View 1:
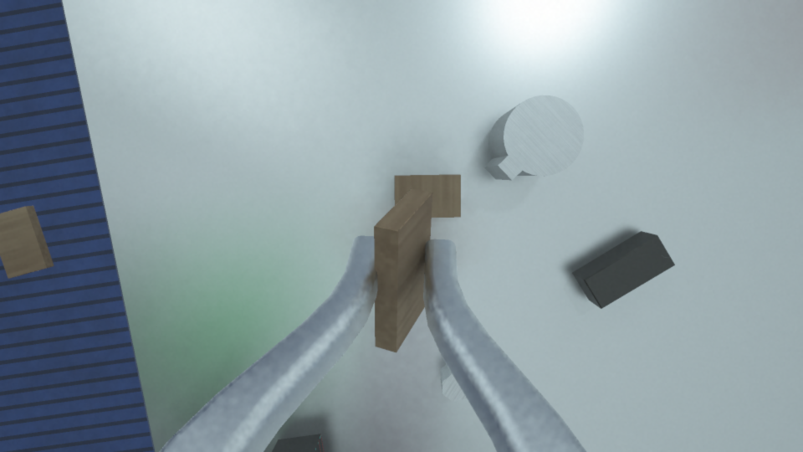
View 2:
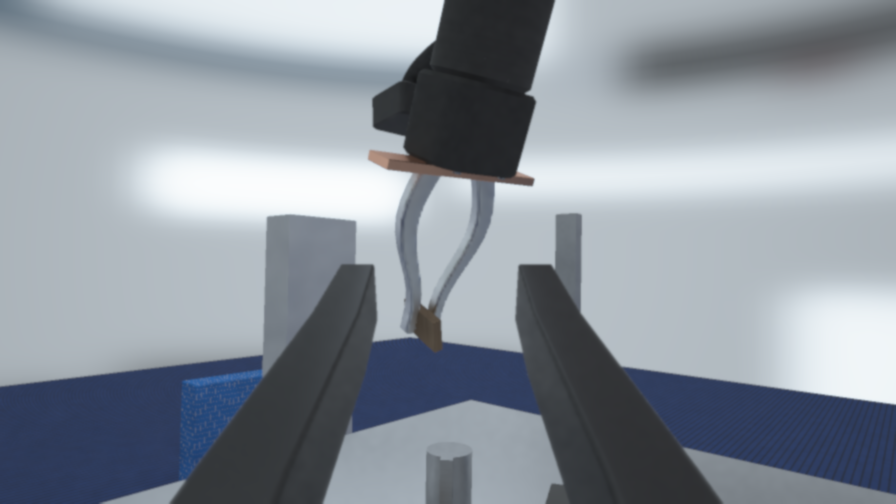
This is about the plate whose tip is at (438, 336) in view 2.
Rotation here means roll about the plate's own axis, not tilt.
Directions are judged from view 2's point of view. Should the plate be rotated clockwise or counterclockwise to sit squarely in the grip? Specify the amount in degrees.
clockwise, 19°
